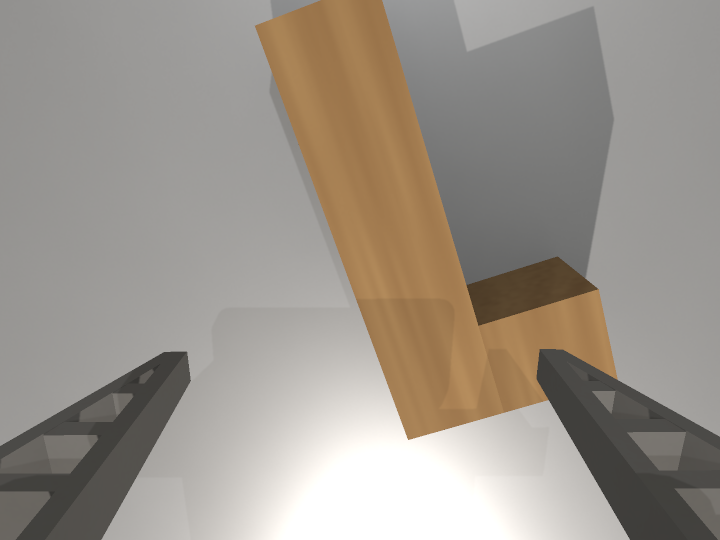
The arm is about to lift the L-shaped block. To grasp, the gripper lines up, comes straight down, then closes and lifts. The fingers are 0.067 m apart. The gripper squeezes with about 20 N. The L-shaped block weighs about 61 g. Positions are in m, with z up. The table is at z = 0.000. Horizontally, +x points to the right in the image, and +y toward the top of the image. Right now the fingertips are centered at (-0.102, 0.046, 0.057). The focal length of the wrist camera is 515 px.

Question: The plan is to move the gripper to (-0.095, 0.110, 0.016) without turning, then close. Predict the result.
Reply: It's held firmly, and lifts cleanly.
